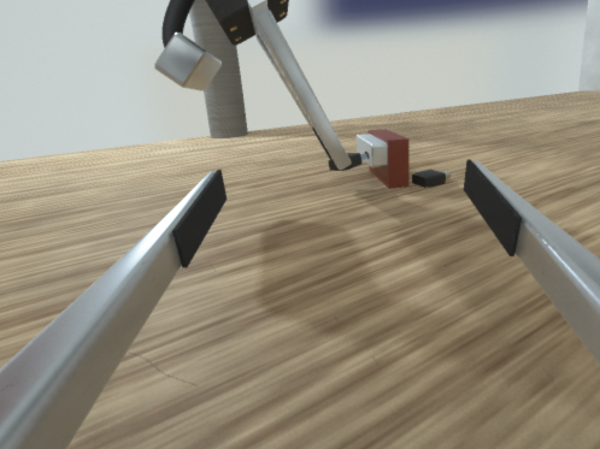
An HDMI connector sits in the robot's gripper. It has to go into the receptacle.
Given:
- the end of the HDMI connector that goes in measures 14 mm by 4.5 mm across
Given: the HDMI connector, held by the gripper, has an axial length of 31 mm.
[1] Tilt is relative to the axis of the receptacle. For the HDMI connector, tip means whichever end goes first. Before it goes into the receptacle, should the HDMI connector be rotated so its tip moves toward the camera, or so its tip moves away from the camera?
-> It should be rotated so its tip moves toward the camera.
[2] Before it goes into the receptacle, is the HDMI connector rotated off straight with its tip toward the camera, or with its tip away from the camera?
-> It's rotated with its tip away from the camera.
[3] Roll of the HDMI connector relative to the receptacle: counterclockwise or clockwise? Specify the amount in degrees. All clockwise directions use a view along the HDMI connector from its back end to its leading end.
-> Can't tell exactly from this view: probably between 10° clockwise and 25° counterclockwise. A closer look or another angle would help.
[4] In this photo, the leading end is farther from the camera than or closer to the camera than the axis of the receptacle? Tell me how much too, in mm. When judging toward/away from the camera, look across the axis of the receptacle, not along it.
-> Can't tell exactly from this view: somewhere between 7 mm closer and 11 mm farther. I'd look again from closer, or from another side.
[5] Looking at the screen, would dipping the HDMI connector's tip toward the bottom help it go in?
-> Yes
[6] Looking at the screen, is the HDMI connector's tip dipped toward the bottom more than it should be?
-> No
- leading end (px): [361, 155]
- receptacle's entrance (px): [366, 154]
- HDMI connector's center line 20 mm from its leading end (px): [344, 162]
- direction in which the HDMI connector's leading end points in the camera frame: [0.74, -0.30, 0.60]
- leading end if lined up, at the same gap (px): [361, 155]
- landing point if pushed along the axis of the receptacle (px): [367, 154]
